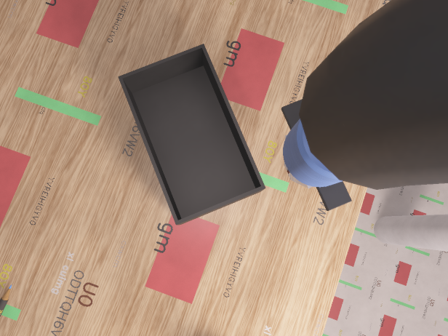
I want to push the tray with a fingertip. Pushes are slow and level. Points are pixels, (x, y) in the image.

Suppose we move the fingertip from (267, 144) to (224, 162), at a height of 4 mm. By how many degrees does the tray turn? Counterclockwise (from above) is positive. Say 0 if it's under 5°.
-12
